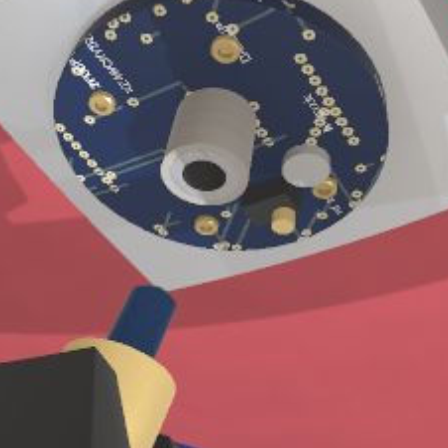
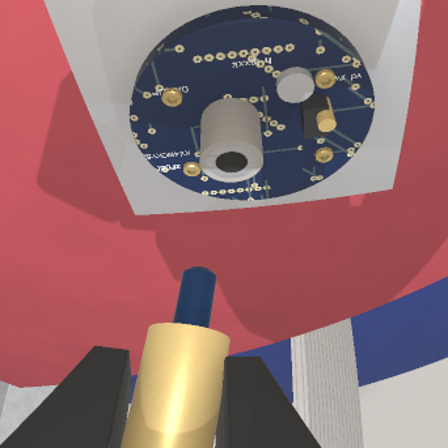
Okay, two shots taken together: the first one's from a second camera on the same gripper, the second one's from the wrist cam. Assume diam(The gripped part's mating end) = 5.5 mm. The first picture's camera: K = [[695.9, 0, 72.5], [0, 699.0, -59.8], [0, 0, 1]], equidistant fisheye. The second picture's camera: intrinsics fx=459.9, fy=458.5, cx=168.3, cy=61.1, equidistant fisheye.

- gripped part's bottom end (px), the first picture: (155,295)
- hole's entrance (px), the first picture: (204,175)
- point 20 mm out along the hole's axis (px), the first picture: (176,292)
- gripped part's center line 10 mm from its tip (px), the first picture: (121,366)
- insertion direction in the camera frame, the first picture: [0.30, -0.45, 0.84]
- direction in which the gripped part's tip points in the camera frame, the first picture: [0.41, -0.38, 0.83]
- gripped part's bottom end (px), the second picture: (200,271)
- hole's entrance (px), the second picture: (231,162)
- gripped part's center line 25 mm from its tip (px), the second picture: (171,424)
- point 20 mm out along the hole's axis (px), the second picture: (232,251)
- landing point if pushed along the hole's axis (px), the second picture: (204,160)
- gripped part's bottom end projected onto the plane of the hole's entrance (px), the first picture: (193,149)
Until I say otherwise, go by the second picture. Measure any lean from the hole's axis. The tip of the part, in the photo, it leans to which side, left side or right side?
right
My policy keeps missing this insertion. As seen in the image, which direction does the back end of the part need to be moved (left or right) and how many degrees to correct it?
Right, 6 degrees
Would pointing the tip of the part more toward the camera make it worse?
Yes
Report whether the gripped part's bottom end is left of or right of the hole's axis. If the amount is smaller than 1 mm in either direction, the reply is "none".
left
